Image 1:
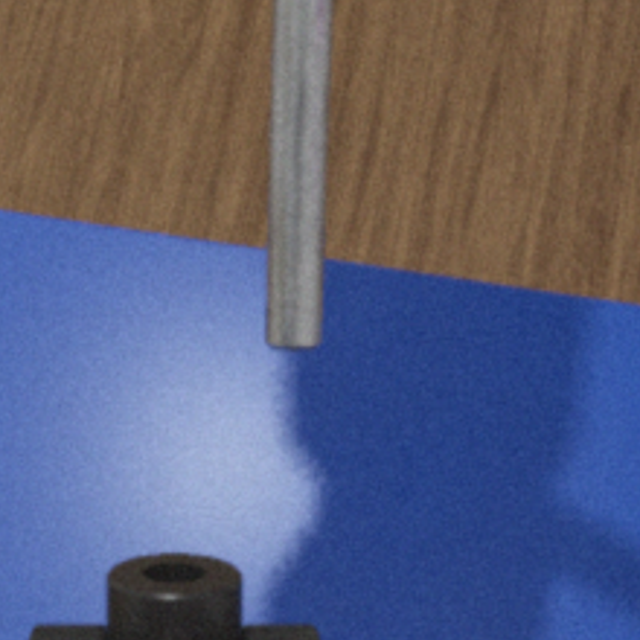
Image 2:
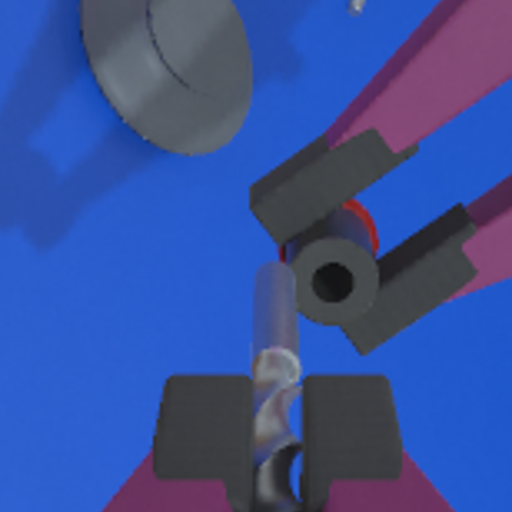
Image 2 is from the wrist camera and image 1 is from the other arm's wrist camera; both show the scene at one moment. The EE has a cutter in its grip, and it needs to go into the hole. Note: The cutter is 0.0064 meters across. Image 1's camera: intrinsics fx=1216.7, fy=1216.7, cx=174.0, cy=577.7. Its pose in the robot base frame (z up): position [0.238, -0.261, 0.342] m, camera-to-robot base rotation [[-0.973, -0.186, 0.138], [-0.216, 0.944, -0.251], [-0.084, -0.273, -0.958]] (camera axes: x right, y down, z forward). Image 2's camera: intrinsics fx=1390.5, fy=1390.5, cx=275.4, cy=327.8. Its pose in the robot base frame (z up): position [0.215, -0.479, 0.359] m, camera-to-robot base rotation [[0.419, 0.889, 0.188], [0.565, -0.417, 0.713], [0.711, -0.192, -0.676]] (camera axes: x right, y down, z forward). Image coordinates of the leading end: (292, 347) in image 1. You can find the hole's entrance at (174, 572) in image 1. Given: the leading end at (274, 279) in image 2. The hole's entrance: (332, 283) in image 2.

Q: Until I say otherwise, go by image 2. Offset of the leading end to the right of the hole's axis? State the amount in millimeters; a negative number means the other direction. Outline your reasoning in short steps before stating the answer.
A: Leading end at (274, 279), hole at (332, 283)
Gap along the axis ≈ 25.9 mm
Pushed straight in, it lands at (274, 232)
Its miss has a component of 54.7 px left
Scale that way ≈ 5.79 px/mm
Offset = 54.7 / 5.79 = 9.4 mm
Final answer: -9.4
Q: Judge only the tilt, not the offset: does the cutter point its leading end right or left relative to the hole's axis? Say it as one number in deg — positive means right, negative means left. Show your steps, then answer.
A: Leading end at (274, 279)
50 mm back along its center line: (276, 408)
If it were straight, that would be at (275, 408)
The difference has a component of 1.3 px right
At about 8.3 px/mm, that's 1.3 / 8.3 = 0.2 mm
Its back end leans asin(0.2 / 50) = 0° that way
Final answer: 0
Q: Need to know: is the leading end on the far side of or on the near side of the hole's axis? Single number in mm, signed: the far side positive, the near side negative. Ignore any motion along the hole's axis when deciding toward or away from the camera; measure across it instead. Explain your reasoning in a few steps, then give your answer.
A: Image 2: leading end at (274, 279), hole at (332, 283)
Image 1: leading end at (292, 347), hole at (174, 572)
Let g be the gap along the axis, d the offset away from image 2's camera, and s the offset to the right in image 2
s ≈ -9.4 mm
In image 2 it looks -1.7 mm out along the axis: 0.32 g + 0.95 d + 0.06 s = -1.7
In image 1 it looks 25.4 mm out along the axis: 0.95 g + 0.17 d - 0.27 s = 25.4
Solving: g = 25.8 mm, d = -9.9 mm
Final answer: -9.9
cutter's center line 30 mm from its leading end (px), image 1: (301, 60)
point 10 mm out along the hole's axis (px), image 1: (174, 490)
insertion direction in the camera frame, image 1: [0.00, 0.95, 0.32]
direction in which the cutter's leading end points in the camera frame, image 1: [0.00, 0.94, 0.33]
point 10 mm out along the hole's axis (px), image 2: (335, 301)
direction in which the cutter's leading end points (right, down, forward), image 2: [0.00, -0.34, 0.94]
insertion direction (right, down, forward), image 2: [0.00, -0.34, 0.94]
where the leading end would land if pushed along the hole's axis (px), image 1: (285, 565)
